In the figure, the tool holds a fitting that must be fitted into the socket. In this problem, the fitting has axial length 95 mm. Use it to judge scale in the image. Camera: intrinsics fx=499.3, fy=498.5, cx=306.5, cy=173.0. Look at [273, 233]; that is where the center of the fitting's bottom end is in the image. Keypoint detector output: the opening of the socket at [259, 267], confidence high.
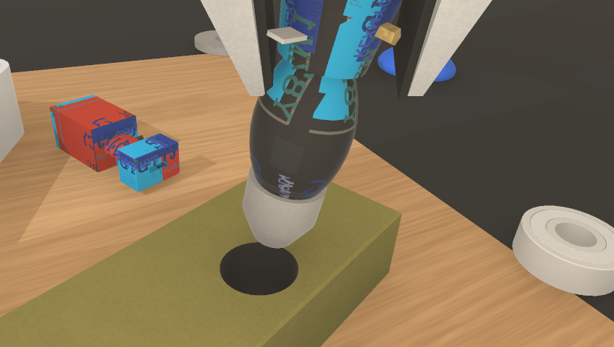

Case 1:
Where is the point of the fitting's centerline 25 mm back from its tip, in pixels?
[297, 148]
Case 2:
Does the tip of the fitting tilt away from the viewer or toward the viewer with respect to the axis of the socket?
Away
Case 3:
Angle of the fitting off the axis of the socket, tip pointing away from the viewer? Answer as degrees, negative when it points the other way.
+4
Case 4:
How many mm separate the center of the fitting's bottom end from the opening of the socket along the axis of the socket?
4.0 mm
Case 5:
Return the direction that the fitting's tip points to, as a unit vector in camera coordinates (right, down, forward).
[-0.24, 0.80, 0.54]
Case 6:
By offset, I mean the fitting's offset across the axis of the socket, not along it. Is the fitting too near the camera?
No
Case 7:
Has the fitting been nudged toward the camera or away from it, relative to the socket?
Away from it
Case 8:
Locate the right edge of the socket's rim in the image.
[298, 268]
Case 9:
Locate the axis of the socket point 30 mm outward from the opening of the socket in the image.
[264, 154]
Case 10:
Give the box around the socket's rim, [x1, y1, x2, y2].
[219, 242, 298, 295]
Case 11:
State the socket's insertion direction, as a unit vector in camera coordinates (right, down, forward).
[-0.08, 0.86, 0.51]
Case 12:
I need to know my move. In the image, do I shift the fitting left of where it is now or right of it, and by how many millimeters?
Left of it, 2.9 mm
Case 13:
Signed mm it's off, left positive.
-2.9 mm
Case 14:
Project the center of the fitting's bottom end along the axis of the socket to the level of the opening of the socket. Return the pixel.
[272, 245]
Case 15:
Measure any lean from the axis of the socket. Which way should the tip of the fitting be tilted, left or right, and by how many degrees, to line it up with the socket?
Right, 9 degrees
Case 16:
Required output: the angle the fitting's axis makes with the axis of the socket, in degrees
10
